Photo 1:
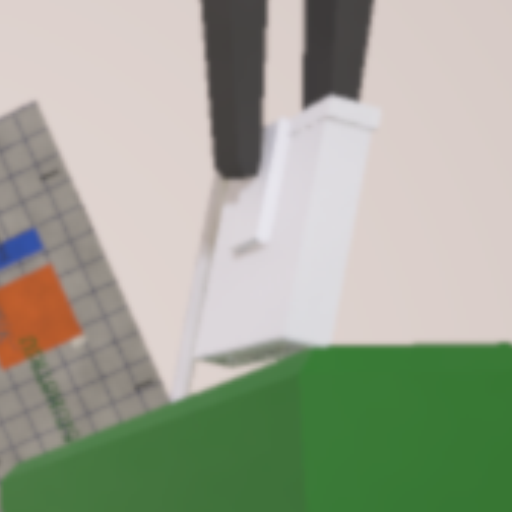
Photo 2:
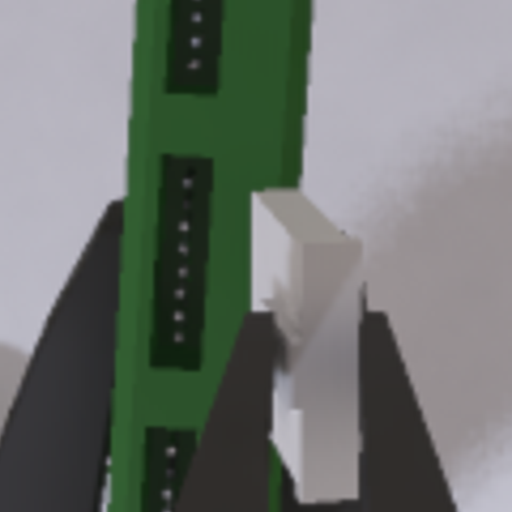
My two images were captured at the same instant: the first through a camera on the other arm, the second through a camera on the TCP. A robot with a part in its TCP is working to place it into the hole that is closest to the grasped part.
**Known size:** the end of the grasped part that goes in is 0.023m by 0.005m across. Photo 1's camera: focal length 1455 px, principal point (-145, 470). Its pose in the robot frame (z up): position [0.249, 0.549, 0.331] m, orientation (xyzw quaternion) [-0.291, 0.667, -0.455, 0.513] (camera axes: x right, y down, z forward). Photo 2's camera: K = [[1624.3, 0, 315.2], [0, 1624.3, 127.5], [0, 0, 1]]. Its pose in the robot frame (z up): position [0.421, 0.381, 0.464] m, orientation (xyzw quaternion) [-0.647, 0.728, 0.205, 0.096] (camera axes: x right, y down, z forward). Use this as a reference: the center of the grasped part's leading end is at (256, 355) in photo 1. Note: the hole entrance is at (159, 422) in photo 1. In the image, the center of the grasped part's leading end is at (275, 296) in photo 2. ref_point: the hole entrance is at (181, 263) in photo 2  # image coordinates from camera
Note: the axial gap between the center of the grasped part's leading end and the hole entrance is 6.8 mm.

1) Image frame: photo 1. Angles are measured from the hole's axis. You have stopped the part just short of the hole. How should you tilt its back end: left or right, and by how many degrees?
Left, 13.6°
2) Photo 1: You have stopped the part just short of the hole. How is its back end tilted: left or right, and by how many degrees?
Right, 13.6°
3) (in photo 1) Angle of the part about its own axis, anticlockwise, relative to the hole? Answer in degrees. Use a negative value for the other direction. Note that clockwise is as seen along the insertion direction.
+4.0
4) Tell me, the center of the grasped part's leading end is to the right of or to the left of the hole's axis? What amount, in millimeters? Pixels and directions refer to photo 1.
Right, 10.4 mm
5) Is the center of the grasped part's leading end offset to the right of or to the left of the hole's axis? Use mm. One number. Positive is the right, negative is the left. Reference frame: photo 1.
+10.4
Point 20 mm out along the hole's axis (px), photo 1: (150, 237)
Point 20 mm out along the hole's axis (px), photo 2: (164, 306)
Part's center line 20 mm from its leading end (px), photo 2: (319, 357)
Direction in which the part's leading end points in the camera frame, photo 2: [-0.23, -0.18, 0.96]
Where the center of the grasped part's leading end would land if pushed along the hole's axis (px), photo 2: (276, 282)
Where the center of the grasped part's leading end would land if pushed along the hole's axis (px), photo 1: (259, 418)
